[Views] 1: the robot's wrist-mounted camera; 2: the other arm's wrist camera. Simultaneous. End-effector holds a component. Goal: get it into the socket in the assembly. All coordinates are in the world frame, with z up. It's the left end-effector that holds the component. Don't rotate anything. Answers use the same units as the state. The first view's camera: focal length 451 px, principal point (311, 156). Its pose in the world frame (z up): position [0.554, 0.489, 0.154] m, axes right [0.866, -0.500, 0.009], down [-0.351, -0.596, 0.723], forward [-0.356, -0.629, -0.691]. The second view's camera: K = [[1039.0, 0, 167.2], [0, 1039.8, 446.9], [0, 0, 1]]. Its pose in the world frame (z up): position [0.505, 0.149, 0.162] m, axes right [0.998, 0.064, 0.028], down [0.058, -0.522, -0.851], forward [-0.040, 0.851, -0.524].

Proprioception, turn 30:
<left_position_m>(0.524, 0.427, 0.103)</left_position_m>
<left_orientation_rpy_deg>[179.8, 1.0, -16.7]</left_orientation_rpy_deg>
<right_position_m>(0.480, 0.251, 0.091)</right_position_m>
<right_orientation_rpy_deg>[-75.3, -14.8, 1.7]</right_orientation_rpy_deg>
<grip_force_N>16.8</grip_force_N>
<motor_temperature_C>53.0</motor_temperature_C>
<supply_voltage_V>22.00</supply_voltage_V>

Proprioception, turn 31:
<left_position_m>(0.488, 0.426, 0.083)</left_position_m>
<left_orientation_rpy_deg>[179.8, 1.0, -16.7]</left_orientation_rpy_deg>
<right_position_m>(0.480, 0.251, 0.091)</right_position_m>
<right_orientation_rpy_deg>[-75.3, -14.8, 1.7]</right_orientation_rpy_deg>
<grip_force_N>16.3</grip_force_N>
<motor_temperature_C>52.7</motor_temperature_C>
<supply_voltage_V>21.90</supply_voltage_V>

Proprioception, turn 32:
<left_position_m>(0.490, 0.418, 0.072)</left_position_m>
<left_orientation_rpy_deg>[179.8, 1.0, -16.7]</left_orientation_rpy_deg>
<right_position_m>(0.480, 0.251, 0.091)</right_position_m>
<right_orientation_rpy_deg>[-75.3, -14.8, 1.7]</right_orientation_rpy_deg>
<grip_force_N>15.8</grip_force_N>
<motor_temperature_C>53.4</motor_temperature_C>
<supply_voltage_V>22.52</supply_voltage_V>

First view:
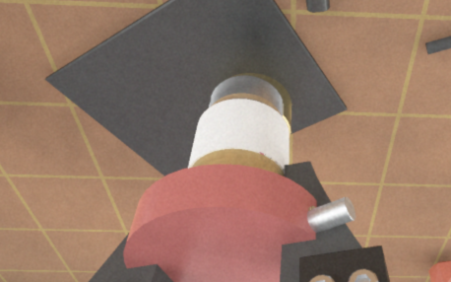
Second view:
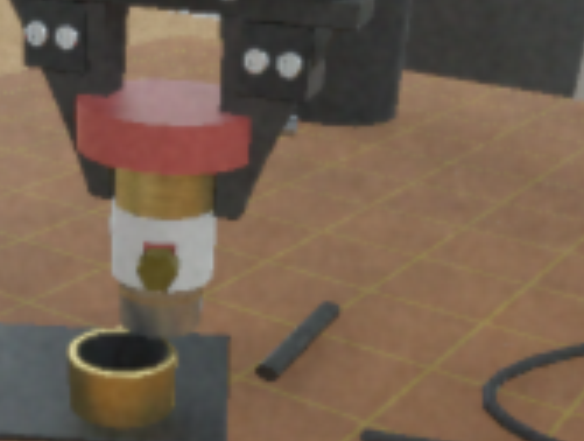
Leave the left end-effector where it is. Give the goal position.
(0.490, 0.418, 0.072)
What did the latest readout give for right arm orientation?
[-75.3, -14.8, 1.7]
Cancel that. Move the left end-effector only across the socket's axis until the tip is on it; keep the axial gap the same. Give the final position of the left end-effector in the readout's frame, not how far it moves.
(0.481, 0.404, 0.072)
